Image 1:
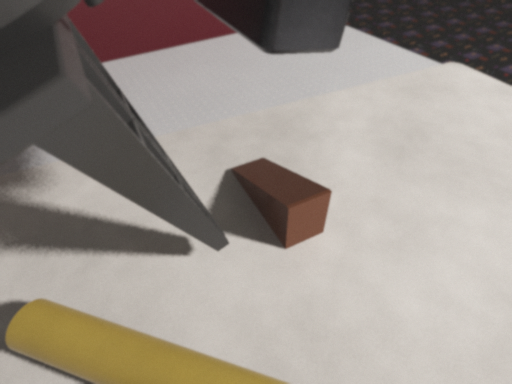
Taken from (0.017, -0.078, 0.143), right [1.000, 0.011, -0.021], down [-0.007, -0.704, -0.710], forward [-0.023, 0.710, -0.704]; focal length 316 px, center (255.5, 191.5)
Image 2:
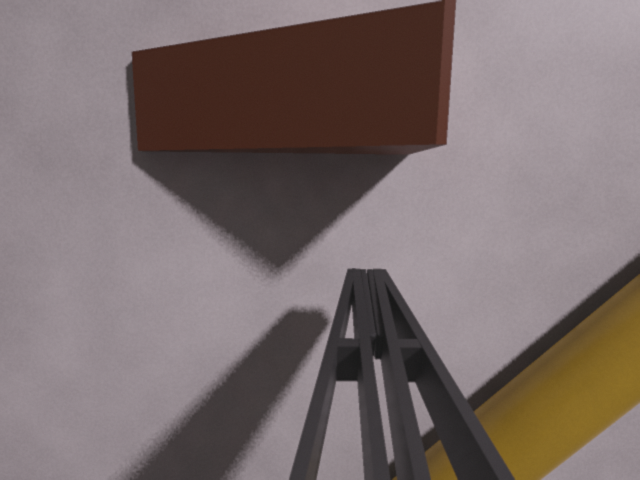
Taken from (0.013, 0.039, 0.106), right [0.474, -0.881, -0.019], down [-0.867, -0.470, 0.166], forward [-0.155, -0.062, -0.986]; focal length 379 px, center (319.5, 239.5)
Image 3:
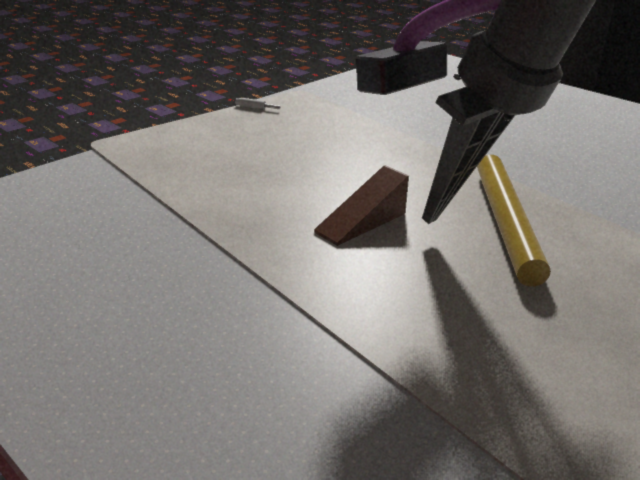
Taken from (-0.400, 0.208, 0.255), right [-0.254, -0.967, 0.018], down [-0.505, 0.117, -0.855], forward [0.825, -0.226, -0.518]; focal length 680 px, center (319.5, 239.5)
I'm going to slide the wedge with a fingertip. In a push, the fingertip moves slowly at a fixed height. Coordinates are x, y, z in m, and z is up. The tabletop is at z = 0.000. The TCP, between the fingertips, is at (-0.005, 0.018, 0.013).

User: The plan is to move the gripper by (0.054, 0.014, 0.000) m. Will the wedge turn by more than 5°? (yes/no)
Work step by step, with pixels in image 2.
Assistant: The push goes from (365, 280) to (428, 48).
In image 2, it goes mostly up.
The center of mass is at (311, 97).
The push's line passes right of the center of mass.
Pushing up, right of the center of mass, turns it counterclockwise.
Answer: yes

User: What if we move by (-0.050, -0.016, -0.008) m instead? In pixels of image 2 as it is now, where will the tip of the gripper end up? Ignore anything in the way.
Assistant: (327, 440)

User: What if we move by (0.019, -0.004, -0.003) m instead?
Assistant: (415, 221)
